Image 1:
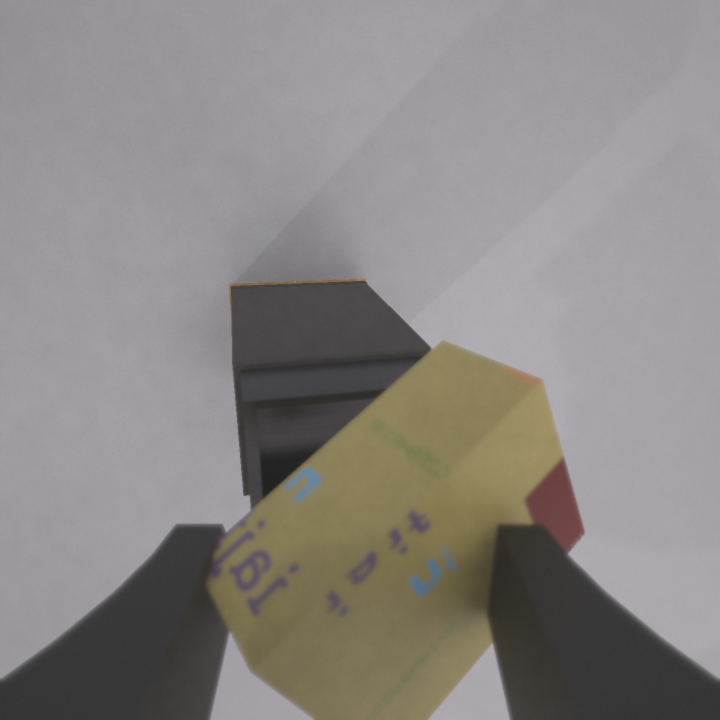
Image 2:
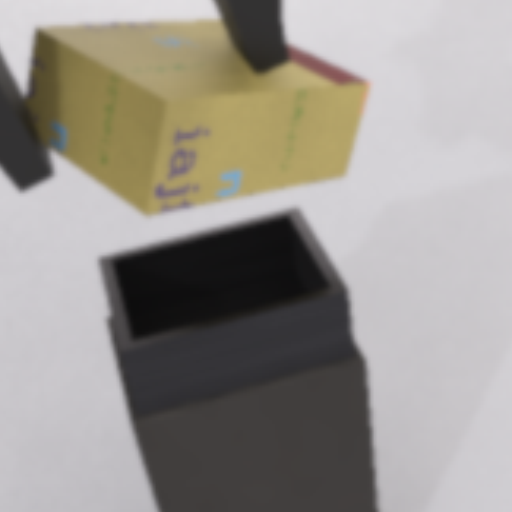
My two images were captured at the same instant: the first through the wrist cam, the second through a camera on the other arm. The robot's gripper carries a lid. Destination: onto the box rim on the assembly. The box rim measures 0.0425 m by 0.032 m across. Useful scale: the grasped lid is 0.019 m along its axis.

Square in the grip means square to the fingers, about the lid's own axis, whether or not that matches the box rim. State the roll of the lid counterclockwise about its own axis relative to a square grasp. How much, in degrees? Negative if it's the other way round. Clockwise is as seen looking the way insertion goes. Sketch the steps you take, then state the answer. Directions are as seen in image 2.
Across its leading end, its midline runs from (78, 170) to (277, 139)
Square in the fingers, that would run from (56, 142) to (307, 164)
So it's rolled about 28° counterclockwise
Answer: 28

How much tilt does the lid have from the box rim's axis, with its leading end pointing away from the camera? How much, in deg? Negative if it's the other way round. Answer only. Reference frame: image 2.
-4

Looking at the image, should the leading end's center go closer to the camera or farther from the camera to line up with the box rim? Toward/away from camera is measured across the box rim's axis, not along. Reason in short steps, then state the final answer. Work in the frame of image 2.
Image 2: leading end at (186, 152), box rim at (215, 272)
Image 1: leading end at (377, 511), box rim at (350, 460)
Let g be the gap along the axis, d the offset away from image 2's camera, and s the offset to the right in image 2
s ≈ -1.2 mm
In image 2 it looks 22.4 mm out along the axis: 0.83 g + 0.56 d = 22.4
In image 1 it looks 9.3 mm out along the axis: 0.58 g - 0.74 d + 0.34 s = 9.3
Solving: g = 23.4 mm, d = 5.3 mm
Answer: Closer

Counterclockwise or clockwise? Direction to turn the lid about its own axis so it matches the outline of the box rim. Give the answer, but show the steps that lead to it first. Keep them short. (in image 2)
Across its leading end, its midline runs from (78, 170) to (277, 139)
Matched to the box rim, that would run from (56, 142) to (308, 164)
So it's rolled about 29° counterclockwise
Answer: Clockwise

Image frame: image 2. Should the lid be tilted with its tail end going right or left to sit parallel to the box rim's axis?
Left

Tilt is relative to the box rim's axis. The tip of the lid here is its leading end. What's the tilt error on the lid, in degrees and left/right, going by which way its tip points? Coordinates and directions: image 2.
20° left
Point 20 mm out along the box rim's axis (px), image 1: (374, 522)
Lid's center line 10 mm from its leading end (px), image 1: (415, 546)
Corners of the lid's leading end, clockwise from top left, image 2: (21, 129), (216, 105), (345, 177), (145, 217)
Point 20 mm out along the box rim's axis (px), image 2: (198, 182)
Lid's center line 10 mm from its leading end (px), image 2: (196, 101)
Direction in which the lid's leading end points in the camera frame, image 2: [-0.23, 0.84, 0.48]
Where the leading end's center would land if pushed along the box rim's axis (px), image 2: (206, 258)
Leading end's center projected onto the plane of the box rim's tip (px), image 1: (347, 438)

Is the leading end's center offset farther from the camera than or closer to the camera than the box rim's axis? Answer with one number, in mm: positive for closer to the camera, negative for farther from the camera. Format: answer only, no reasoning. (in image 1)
5.3

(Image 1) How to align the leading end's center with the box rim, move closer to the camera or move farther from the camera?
Farther
